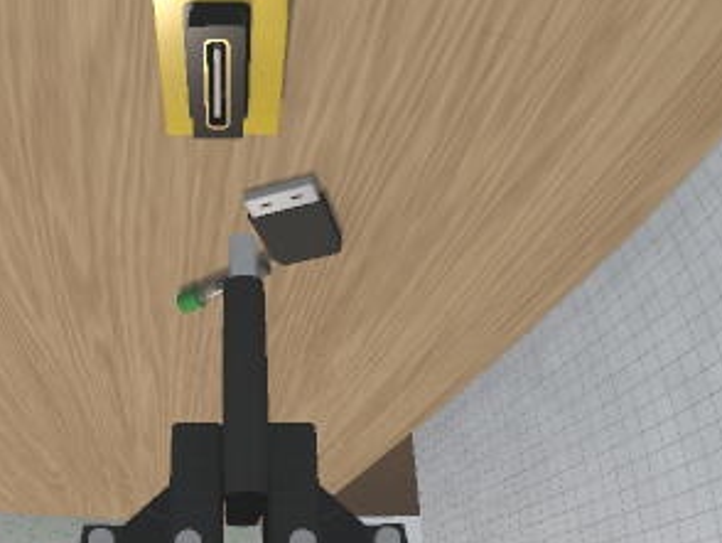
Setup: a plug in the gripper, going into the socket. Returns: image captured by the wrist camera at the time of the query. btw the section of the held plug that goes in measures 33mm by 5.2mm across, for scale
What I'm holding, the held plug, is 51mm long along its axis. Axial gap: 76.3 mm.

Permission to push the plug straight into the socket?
No. Shift the plug 6.3 mm left. Then guide it straight in.

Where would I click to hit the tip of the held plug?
[241, 280]

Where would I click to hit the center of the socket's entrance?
[217, 86]

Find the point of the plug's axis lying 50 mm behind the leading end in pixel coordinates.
[243, 504]

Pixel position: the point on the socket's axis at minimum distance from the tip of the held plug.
[213, 280]

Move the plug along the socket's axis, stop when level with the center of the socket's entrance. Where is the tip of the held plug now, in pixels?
[237, 85]
